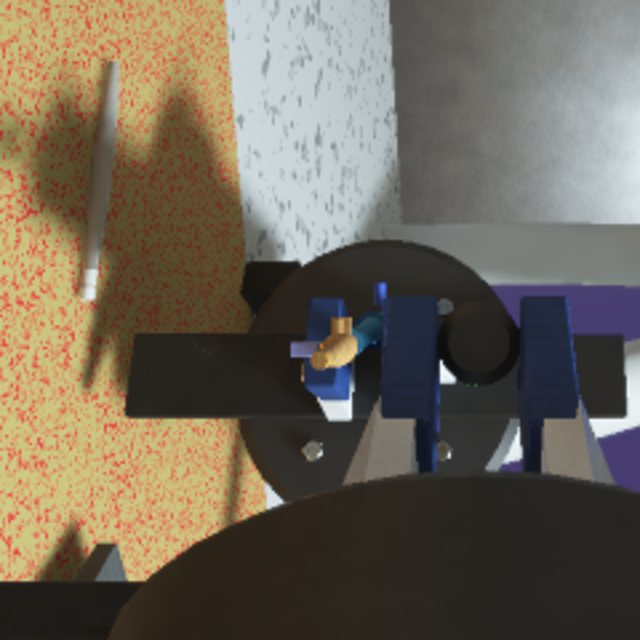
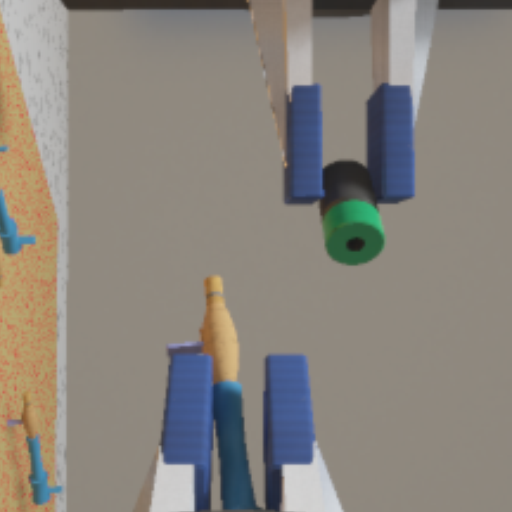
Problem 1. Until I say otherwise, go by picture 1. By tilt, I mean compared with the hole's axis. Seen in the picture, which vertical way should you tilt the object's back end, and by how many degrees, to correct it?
Down, 10°

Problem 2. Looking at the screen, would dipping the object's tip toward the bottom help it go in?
No

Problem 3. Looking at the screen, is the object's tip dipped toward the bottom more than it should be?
Yes

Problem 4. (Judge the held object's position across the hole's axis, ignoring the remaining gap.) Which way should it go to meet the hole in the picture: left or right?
Right

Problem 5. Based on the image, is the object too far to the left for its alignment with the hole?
Yes

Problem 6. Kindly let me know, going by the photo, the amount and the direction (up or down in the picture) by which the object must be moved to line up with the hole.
Up, 1.7 mm

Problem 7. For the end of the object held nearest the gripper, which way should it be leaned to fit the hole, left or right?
left

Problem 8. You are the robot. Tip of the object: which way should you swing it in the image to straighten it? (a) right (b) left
a
